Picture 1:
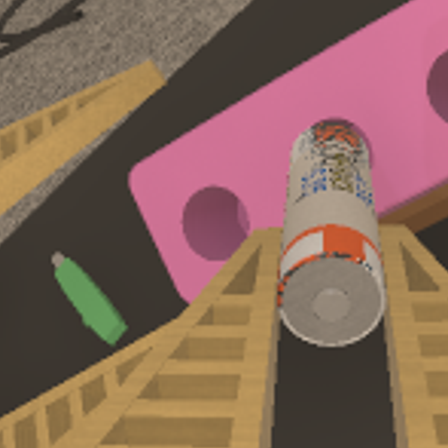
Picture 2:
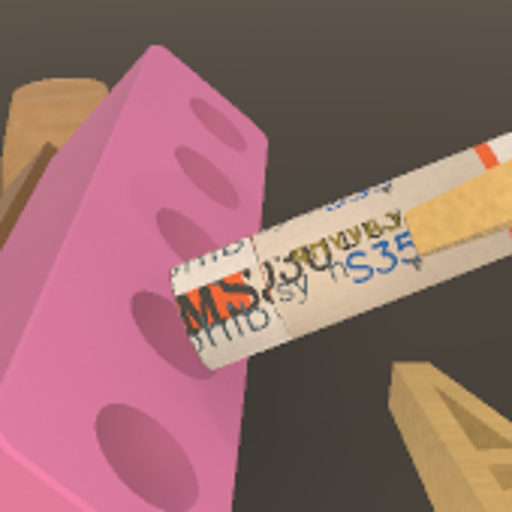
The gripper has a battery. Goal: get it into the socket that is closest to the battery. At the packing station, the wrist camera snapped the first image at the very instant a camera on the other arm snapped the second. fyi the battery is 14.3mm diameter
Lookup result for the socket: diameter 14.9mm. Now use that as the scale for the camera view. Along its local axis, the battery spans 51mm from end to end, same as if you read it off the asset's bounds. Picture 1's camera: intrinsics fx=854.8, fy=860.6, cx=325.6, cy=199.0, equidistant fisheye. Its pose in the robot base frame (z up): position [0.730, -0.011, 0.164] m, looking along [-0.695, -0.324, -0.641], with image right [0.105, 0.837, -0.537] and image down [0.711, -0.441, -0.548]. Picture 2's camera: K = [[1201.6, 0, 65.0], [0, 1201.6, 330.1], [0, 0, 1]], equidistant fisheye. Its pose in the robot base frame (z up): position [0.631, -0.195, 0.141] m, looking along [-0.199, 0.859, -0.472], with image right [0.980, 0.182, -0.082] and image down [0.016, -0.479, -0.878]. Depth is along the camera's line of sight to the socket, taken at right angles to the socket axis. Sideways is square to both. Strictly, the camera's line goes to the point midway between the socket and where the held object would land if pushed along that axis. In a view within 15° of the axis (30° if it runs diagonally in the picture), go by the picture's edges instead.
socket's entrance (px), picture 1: [334, 158]
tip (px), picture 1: [329, 158]
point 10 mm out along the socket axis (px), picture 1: [316, 160]
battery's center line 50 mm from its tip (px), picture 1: [331, 302]
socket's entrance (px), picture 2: [174, 334]
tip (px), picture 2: [190, 319]
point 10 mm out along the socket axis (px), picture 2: [225, 284]
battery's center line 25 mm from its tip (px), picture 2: [370, 248]
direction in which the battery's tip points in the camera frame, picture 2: [-0.90, 0.36, 0.25]
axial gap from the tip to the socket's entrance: 3.1 mm
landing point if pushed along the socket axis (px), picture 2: [174, 334]
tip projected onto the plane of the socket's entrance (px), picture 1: [334, 158]

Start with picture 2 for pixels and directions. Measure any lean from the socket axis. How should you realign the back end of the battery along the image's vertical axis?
Tilt it up

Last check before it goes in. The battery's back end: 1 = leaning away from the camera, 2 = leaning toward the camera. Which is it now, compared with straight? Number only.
1

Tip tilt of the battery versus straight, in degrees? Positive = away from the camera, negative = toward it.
-14.5°

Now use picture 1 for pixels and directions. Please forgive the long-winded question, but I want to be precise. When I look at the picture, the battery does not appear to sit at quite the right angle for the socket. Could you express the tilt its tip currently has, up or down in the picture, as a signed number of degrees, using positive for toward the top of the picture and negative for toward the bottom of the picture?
+21.4°

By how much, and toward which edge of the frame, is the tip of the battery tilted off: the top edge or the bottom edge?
21.4° toward the top edge
